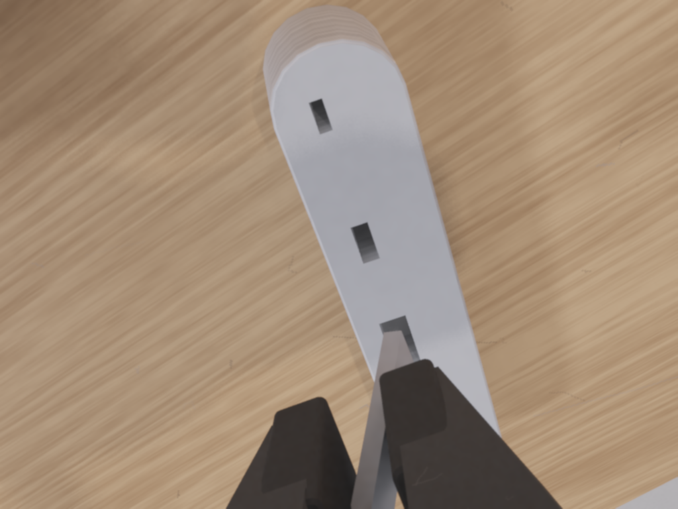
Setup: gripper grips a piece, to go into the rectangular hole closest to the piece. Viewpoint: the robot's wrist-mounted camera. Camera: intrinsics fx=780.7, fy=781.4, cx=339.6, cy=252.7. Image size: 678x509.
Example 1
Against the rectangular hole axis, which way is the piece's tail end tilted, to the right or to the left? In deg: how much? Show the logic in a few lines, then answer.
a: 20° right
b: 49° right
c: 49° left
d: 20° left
Tip at (399, 349)
20 mm back along its center line: (382, 451)
If it were straight, that would be at (429, 442)
The difference has a component of 47.3 px to the left
At about 7.04 px/mm, that's 47.3 / 7.04 = 6.7 mm
Its tail end leans asin(6.7 / 20) = 20° that way, so its tip points to the right
=> d
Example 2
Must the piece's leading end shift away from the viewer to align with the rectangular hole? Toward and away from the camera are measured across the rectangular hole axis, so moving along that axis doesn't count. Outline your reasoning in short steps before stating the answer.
Tip at (399, 349), rectangular hole at (365, 243)
Gap along the axis ≈ 23.4 mm
Pushed straight in, it lands at (373, 266)
Its miss has a component of 24.6 px away from the viewer
Scale that way ≈ 4.39 px/mm
Offset = 24.6 / 4.39 = 5.6 mm
=> No
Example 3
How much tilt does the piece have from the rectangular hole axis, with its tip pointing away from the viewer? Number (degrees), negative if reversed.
-1
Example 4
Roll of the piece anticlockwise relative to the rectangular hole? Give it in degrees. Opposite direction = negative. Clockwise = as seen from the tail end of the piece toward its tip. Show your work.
Across its tip, its midline runs from (391, 350) to (408, 348)
Matched to the rectangular hole, that would run from (391, 349) to (408, 348)
So it's rolled about 2° anticlockwise
=> 2
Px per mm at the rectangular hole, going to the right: 5.5
